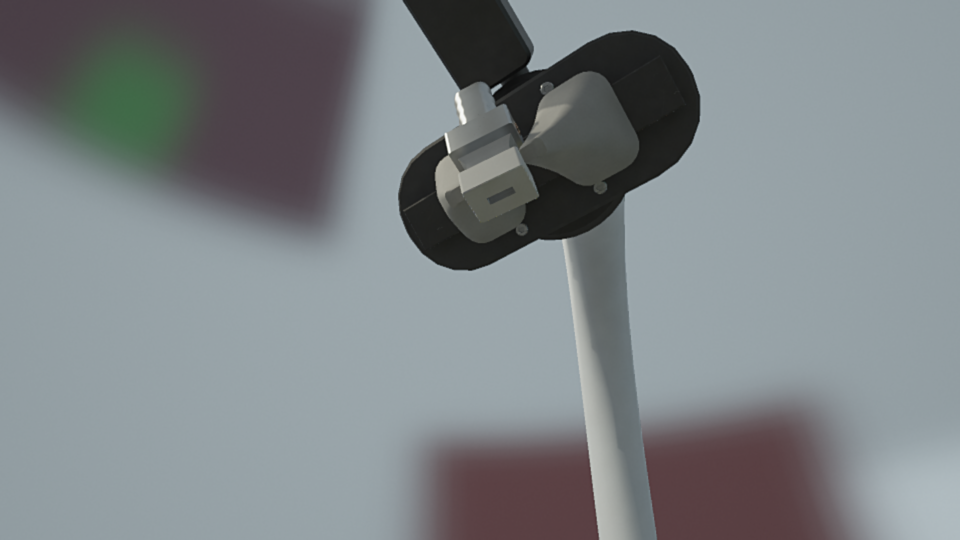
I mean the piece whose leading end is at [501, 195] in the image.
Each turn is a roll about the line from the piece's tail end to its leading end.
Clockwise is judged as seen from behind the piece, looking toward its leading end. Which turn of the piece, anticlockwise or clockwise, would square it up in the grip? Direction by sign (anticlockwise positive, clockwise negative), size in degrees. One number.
-9

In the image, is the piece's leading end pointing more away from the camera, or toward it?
Toward
